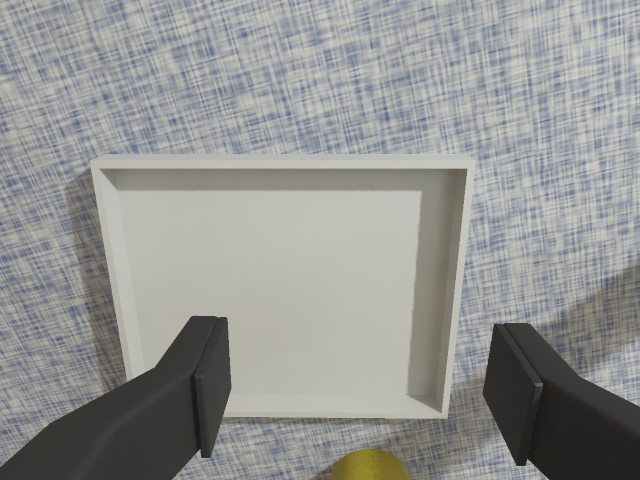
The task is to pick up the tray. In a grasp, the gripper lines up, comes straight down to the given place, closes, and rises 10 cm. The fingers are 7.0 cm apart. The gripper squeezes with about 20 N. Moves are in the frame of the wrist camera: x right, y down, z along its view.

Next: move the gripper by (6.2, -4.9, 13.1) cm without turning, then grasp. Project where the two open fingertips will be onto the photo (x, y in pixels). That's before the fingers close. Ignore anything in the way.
(388, 206) and (516, 209)

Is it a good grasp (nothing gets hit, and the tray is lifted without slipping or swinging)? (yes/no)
yes
